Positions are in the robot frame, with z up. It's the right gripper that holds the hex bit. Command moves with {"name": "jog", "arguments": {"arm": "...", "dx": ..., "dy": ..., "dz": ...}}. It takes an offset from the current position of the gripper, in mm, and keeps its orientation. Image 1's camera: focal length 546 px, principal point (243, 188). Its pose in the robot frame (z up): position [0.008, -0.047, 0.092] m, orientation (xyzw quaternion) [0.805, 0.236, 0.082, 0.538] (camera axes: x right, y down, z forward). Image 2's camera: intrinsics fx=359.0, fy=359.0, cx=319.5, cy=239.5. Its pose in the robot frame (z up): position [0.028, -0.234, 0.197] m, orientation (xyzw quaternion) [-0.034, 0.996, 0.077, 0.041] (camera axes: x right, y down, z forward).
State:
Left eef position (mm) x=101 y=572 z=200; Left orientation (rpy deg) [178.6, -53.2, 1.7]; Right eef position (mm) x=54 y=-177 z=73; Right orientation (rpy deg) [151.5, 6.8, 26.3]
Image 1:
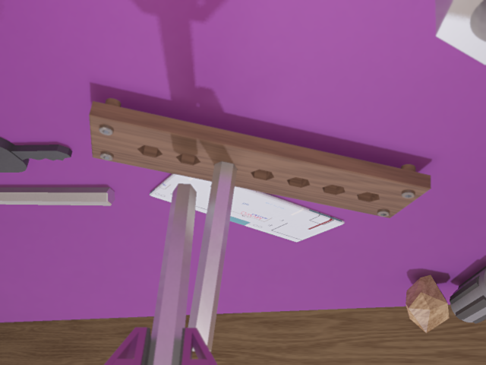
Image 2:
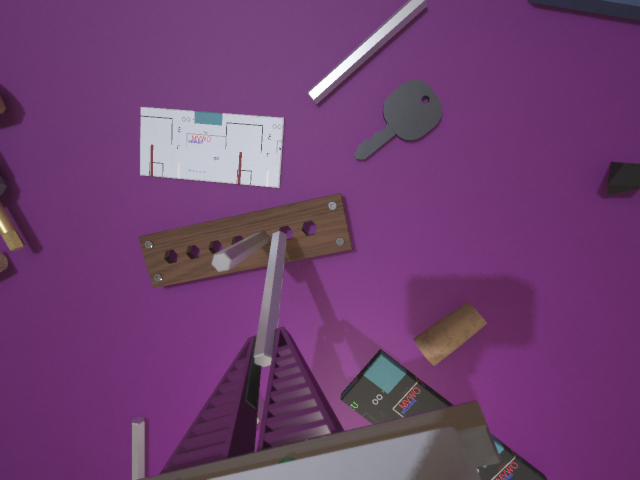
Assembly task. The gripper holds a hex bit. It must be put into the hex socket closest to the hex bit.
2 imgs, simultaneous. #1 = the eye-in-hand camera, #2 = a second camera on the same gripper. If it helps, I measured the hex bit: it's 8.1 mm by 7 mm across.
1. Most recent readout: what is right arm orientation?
[151.5, 6.8, 26.3]
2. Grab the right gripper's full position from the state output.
x=54 y=-177 z=73
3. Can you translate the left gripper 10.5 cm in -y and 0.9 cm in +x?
{"name": "jog", "arguments": {"arm": "left", "dx": 9, "dy": -105, "dz": 0}}
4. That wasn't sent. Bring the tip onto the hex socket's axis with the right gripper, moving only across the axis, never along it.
{"name": "jog", "arguments": {"arm": "right", "dx": -1, "dy": 0, "dz": 0}}
